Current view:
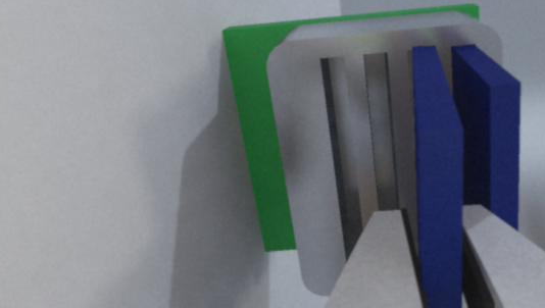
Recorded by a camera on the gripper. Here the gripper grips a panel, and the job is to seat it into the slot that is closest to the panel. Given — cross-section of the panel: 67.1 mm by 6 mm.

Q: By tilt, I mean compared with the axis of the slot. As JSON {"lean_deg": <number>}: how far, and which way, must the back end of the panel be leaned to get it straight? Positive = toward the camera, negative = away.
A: {"lean_deg": -3}
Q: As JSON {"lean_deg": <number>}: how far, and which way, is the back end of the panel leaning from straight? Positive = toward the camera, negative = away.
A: {"lean_deg": 3}
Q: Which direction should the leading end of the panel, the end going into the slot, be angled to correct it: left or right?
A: left
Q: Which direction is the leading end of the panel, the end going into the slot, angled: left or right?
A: right
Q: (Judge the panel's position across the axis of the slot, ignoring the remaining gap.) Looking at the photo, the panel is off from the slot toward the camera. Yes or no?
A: Yes
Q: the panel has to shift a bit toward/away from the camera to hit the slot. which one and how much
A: away, 1 mm
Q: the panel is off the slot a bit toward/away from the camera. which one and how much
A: toward, 1 mm
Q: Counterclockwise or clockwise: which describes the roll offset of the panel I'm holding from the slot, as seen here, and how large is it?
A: Clockwise, 2°.
